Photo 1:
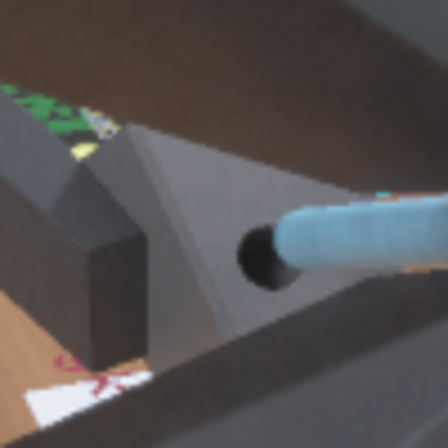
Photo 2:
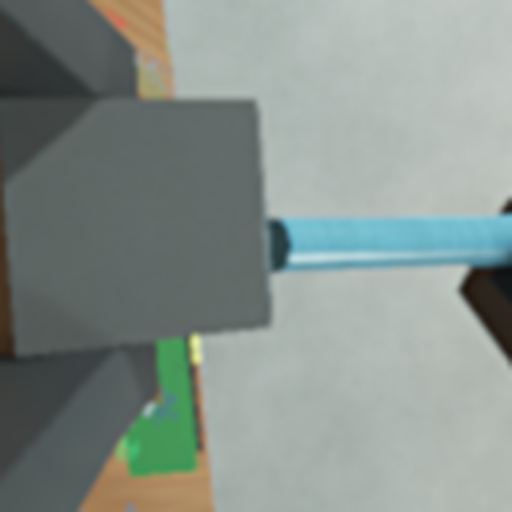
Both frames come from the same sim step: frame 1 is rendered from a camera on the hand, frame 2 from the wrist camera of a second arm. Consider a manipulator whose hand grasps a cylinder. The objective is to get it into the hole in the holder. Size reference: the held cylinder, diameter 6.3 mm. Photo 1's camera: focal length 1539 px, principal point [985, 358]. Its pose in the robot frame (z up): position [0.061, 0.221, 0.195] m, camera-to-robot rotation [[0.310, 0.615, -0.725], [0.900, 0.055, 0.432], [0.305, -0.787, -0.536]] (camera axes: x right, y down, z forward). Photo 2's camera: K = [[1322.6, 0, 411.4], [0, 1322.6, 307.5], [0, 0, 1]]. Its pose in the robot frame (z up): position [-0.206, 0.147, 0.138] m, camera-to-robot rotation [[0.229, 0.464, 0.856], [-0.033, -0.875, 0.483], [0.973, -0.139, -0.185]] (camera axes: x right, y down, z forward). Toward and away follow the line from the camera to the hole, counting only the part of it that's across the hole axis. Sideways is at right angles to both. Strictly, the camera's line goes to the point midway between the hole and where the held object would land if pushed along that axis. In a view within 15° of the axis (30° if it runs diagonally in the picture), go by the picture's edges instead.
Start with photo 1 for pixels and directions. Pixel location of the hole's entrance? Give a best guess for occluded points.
[271, 258]

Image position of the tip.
[305, 239]

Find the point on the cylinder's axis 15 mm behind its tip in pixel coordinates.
[370, 235]

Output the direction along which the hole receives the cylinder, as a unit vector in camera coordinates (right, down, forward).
[-0.71, 0.14, 0.69]

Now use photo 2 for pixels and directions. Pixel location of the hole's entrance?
[193, 248]

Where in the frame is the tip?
[273, 245]

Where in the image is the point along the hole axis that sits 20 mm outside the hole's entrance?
[348, 238]

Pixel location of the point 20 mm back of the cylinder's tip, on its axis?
[401, 242]

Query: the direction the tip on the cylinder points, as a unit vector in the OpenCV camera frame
[-0.71, 0.05, -0.70]

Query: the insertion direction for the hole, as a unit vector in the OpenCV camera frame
[-0.81, 0.09, -0.58]

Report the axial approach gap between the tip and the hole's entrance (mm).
9.8 mm

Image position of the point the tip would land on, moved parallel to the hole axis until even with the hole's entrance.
[194, 250]

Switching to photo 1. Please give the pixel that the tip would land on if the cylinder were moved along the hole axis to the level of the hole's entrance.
[269, 256]
